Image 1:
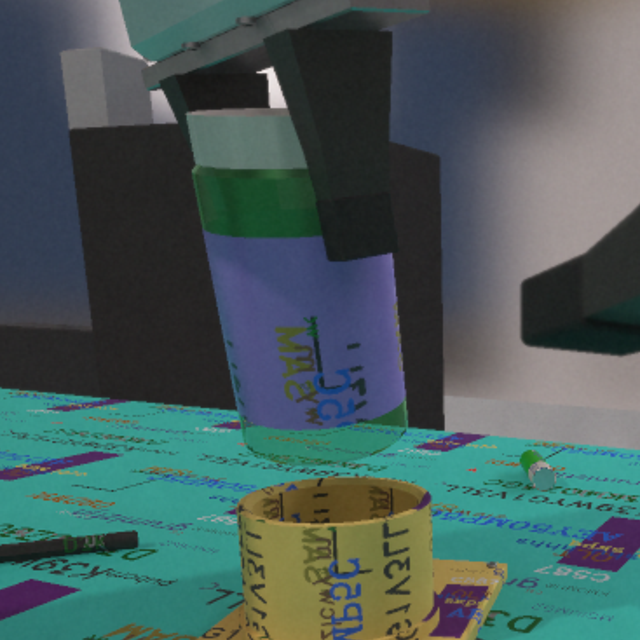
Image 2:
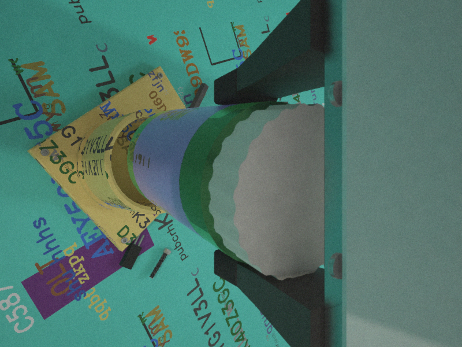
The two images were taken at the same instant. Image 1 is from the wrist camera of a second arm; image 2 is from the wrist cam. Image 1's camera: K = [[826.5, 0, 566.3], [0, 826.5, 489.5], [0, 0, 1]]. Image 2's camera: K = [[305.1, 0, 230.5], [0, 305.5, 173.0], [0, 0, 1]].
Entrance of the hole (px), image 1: [336, 498]
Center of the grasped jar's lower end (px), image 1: [328, 434]
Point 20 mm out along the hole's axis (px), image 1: [333, 438]
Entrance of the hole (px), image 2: [157, 161]
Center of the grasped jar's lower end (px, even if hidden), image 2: [175, 158]
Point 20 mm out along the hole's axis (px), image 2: [176, 160]
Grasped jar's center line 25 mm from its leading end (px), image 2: [196, 164]
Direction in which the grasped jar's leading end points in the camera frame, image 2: [-0.53, -0.14, 0.83]
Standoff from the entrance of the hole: 21 mm
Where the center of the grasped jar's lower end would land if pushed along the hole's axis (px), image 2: [155, 160]
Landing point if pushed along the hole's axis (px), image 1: [331, 498]
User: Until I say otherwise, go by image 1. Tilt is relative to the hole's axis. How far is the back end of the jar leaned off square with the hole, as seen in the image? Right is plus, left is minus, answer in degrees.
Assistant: -5°
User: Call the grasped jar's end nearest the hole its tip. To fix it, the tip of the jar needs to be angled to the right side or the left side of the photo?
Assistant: It needs to be angled to the left side.
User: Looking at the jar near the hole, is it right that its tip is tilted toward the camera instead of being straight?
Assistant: No
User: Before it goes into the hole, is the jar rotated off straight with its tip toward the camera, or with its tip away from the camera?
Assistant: It's rotated with its tip away from the camera.
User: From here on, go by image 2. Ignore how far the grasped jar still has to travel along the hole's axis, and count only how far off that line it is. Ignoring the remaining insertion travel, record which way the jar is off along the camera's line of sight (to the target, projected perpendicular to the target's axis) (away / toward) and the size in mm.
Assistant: Toward, 1 mm
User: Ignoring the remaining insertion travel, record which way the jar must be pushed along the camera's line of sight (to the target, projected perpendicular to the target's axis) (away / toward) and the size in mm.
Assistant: Away, 1 mm
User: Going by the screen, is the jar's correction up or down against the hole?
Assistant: The correction is down on the screen.
